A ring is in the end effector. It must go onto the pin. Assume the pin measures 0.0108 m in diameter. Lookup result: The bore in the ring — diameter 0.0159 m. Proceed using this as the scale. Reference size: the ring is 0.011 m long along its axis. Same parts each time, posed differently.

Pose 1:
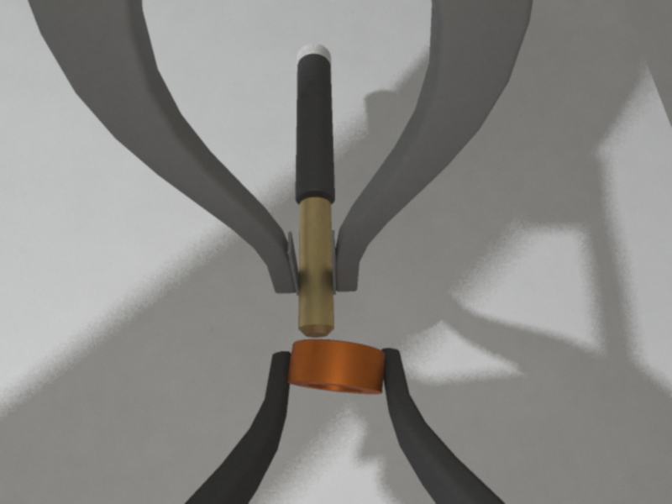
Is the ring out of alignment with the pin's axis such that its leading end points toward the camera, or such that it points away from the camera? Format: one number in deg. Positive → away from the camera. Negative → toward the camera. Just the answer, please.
-1

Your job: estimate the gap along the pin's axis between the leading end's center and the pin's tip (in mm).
4.3 mm

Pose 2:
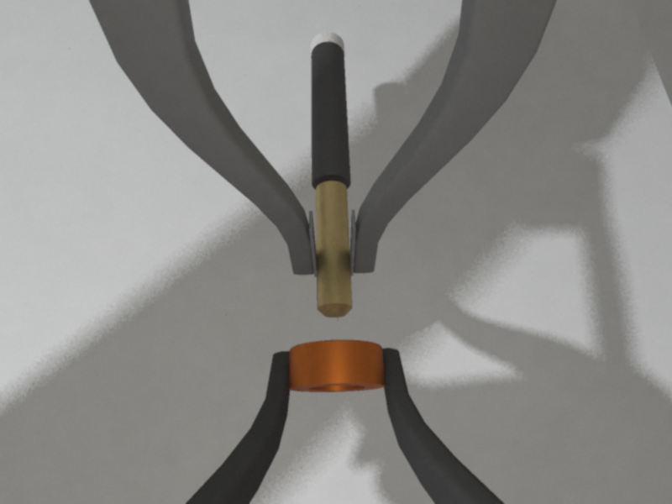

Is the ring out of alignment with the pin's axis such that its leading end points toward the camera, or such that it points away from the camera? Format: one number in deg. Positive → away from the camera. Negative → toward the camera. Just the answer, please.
0

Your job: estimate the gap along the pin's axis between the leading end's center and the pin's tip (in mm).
10.1 mm

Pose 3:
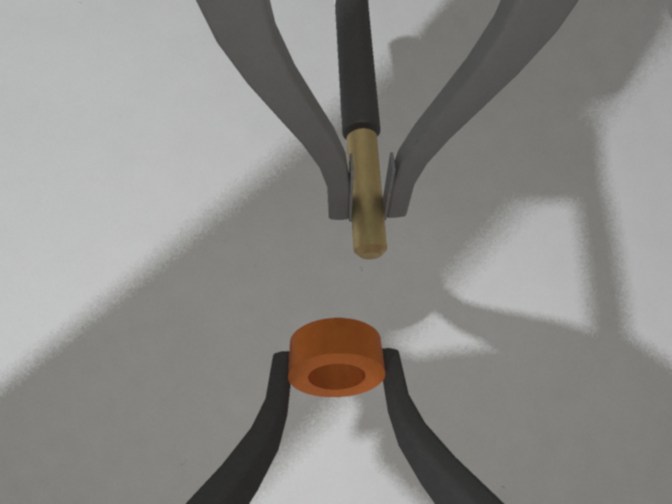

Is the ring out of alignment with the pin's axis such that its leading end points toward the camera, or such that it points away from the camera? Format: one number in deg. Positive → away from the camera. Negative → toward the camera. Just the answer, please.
23

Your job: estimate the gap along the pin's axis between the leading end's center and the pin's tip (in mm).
26.3 mm

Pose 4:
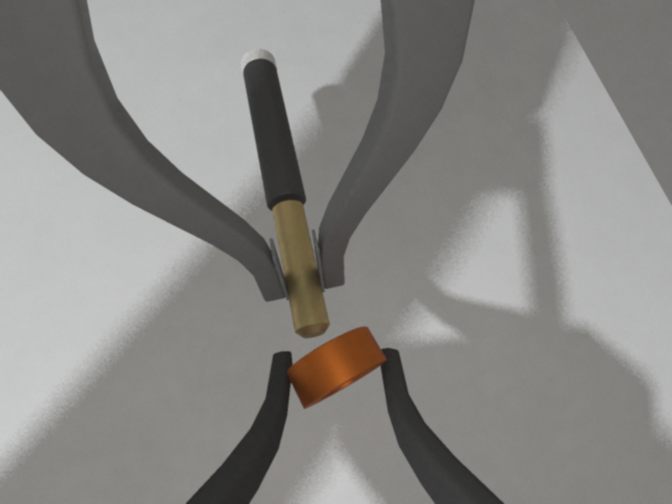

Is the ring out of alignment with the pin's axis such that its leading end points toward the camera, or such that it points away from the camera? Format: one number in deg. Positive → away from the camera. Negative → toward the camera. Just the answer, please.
-1

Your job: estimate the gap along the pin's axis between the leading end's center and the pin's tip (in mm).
5.5 mm

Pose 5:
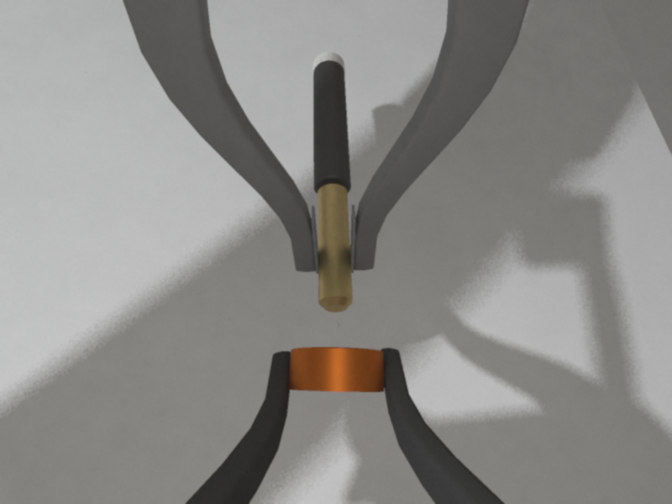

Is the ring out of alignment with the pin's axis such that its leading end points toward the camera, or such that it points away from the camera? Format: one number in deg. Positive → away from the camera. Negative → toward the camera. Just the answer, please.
-10

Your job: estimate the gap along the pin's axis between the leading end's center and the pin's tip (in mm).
13.6 mm

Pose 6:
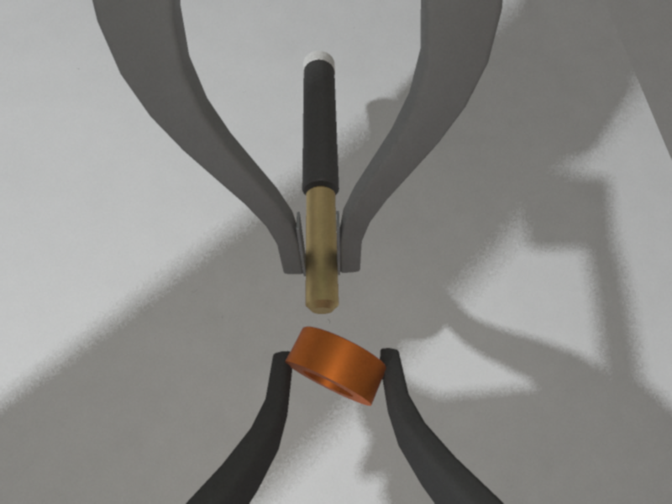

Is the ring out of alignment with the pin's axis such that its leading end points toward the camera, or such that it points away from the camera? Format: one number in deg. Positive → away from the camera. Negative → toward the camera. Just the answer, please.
-1

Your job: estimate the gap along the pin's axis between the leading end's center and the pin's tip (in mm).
13.4 mm

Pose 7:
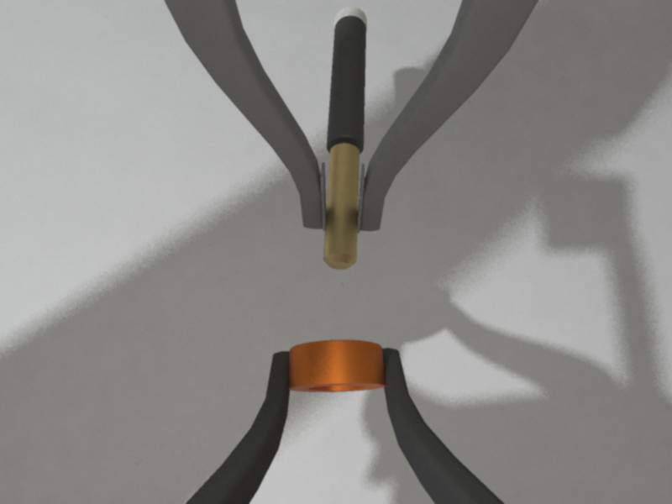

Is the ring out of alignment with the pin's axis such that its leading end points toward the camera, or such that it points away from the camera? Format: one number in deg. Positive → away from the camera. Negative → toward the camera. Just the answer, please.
0

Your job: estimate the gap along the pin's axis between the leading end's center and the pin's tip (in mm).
26.2 mm

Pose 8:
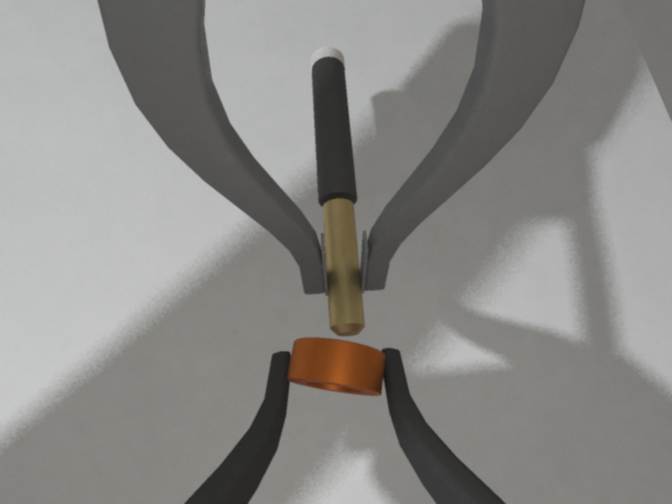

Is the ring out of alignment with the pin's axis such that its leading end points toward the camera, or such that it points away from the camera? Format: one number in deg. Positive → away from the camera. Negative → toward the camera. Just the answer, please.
0

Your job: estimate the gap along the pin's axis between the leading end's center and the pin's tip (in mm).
4.7 mm
